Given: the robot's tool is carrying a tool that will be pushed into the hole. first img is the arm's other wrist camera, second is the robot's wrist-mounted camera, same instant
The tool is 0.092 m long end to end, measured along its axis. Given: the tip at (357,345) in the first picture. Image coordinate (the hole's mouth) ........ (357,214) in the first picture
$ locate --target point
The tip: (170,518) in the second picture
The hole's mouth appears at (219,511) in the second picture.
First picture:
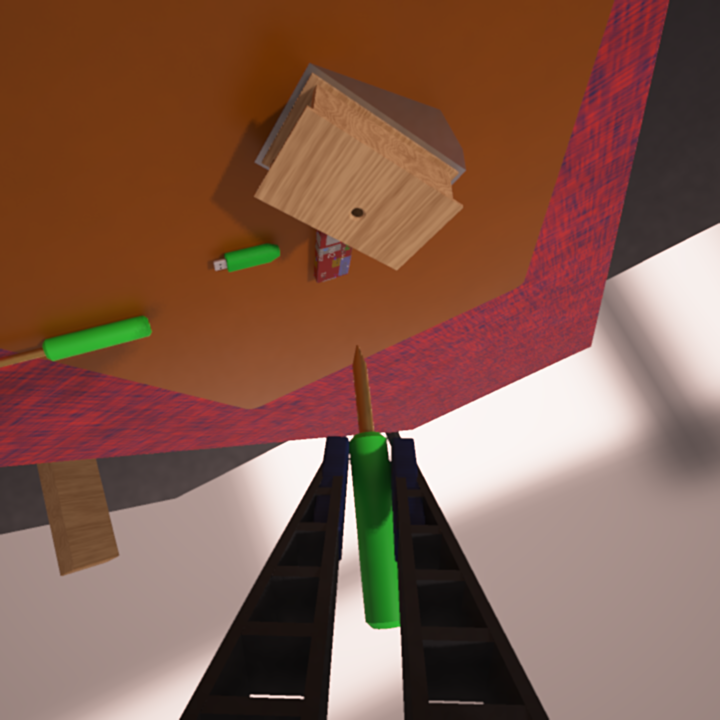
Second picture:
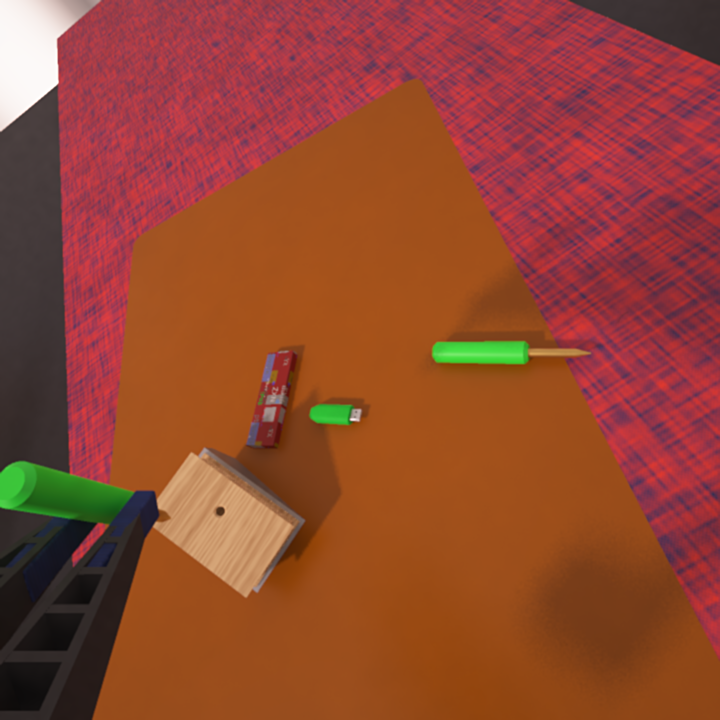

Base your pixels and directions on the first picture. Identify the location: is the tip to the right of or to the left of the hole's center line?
Right
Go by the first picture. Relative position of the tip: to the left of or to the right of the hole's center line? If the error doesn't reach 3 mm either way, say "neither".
neither
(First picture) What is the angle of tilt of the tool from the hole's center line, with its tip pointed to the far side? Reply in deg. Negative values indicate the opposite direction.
-12.1
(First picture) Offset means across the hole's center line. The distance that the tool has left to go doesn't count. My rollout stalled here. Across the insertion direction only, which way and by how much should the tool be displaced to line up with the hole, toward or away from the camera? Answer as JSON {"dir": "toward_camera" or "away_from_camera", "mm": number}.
{"dir": "toward_camera", "mm": 3.5}
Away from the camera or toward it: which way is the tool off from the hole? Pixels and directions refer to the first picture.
away
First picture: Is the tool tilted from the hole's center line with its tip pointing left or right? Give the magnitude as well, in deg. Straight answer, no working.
7.7° left
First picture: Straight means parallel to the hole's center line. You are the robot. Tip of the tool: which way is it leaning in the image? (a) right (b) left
b
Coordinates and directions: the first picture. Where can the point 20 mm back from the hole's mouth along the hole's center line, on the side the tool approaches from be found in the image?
(355,246)
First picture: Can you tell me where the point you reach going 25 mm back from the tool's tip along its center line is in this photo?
(364,410)
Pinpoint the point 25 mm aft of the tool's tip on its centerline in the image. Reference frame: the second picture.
(140,511)
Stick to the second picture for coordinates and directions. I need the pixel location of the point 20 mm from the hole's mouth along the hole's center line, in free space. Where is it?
(208,514)
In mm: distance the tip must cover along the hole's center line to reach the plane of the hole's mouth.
68.5 mm
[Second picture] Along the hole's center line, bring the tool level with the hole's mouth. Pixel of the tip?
(217,505)
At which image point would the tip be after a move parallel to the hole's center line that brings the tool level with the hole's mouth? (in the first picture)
(361,220)
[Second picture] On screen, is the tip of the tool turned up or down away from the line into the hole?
down
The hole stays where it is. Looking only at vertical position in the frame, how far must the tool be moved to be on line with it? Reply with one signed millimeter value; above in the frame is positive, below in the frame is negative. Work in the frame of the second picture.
-4.0 mm
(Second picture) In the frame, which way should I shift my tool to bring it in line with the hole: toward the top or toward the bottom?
bottom
